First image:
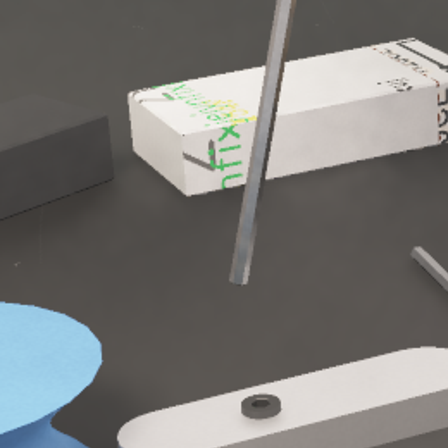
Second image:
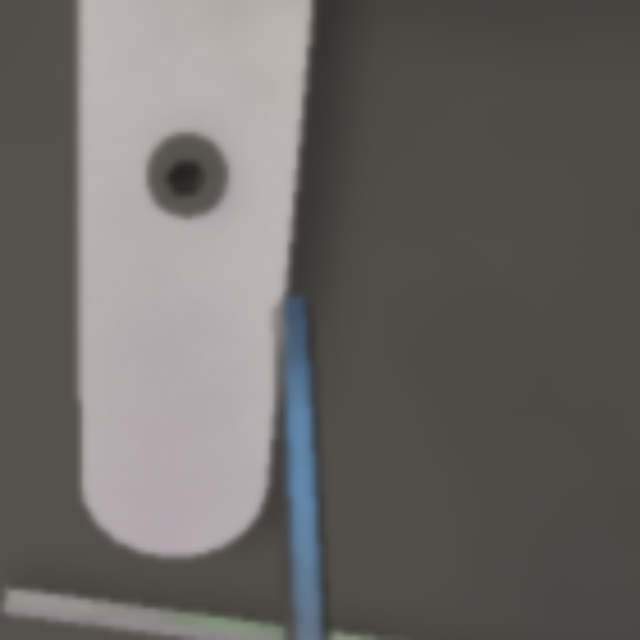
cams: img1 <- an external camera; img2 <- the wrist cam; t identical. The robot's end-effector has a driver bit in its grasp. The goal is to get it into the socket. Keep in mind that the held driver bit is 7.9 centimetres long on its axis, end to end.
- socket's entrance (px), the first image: (260, 402)
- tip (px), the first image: (238, 283)
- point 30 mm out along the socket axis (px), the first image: (247, 234)
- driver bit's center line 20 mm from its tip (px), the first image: (258, 165)
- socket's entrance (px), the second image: (187, 180)
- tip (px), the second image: (292, 307)
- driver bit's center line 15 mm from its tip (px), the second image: (299, 466)
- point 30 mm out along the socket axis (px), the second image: (185, 379)
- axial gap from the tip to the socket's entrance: 18.6 mm
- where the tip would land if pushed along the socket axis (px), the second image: (283, 192)
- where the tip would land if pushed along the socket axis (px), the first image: (246, 384)

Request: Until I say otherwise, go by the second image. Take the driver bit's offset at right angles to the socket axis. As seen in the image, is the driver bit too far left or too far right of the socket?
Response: Too far right

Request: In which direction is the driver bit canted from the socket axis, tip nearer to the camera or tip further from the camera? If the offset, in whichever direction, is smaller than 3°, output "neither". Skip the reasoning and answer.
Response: nearer

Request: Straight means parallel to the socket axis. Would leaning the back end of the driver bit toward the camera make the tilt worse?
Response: No

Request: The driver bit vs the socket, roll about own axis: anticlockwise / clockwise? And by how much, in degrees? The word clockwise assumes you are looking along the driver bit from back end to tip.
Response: Can't tell exactly from this view: probably between 19° clockwise and 10° anticlockwise. I'd look again from closer, or from another side.

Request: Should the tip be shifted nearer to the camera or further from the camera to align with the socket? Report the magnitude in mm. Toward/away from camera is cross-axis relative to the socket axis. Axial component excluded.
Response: 1.4 mm nearer

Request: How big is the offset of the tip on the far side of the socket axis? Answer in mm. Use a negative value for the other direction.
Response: 1.4

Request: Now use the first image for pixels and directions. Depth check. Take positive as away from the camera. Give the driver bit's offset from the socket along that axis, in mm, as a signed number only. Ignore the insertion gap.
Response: +7.5

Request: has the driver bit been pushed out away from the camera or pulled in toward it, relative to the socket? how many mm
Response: pushed out away from the camera, 7.5 mm
